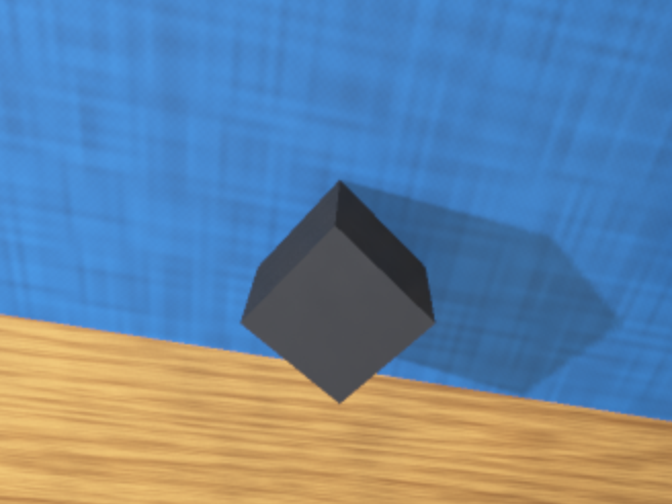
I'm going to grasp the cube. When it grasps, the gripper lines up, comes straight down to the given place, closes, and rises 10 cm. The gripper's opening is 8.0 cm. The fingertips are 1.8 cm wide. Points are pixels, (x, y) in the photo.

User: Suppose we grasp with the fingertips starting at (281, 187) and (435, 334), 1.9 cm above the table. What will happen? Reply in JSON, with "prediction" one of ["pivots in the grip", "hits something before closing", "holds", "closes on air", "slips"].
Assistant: {"prediction": "holds"}
